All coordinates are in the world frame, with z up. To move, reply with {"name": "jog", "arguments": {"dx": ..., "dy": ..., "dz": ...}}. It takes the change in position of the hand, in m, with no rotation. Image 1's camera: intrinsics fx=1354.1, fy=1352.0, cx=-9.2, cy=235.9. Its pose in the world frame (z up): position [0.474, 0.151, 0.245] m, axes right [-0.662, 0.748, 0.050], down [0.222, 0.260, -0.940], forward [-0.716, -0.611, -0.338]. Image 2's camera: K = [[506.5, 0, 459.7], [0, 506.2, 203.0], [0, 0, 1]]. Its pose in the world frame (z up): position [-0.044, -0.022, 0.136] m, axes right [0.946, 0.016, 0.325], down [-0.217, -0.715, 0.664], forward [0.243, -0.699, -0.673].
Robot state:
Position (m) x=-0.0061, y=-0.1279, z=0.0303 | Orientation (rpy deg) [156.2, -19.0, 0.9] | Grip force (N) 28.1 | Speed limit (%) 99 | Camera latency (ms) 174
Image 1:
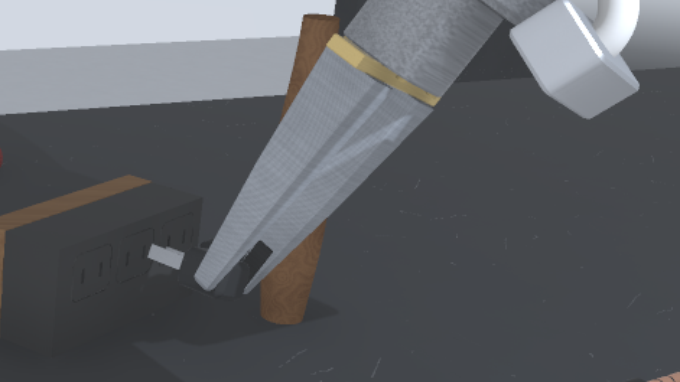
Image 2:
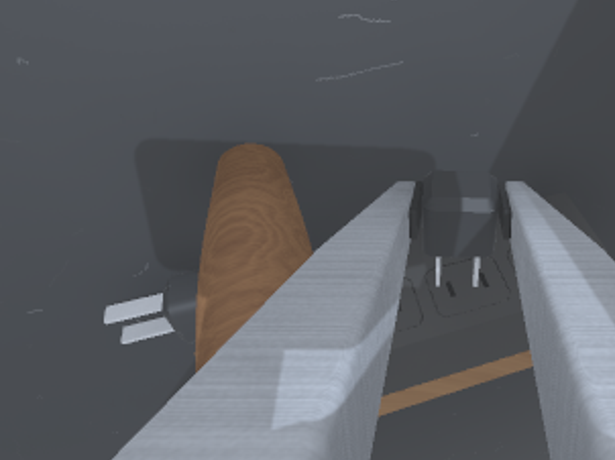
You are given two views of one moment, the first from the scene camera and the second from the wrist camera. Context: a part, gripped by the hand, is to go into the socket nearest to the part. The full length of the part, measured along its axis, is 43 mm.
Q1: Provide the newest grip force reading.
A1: 28.1 N
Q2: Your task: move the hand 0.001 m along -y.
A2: {"name": "jog", "arguments": {"dx": 0.0000, "dy": -0.0010, "dz": 0.0000}}
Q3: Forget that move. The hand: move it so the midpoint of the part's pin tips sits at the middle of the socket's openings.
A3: {"name": "jog", "arguments": {"dx": 0.0051, "dy": -0.0081, "dz": -0.0027}}
